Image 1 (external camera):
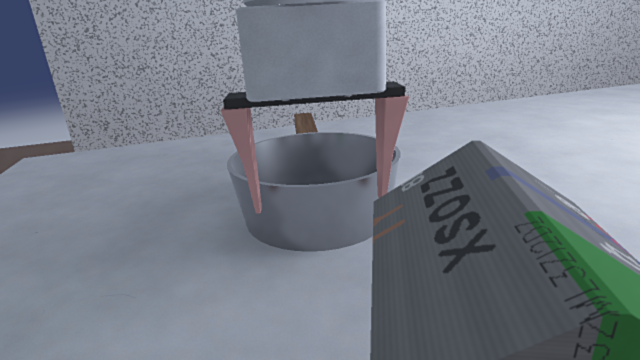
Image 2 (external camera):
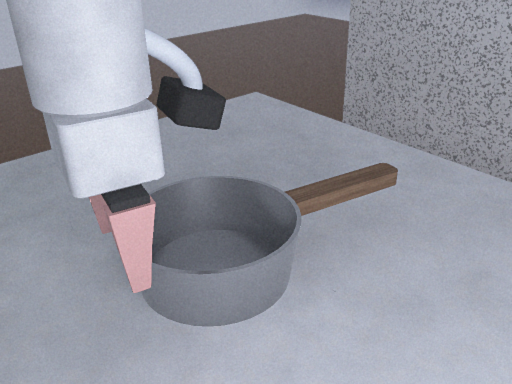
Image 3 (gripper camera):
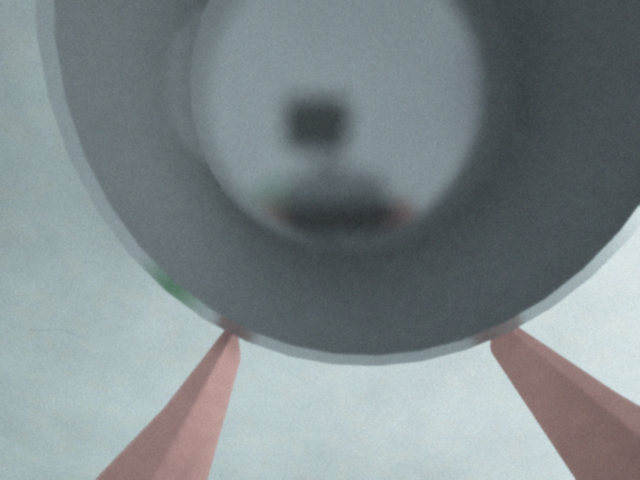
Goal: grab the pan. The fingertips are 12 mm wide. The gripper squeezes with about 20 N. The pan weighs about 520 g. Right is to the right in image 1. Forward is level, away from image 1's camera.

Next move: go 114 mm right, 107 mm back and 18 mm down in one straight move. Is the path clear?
Yes.
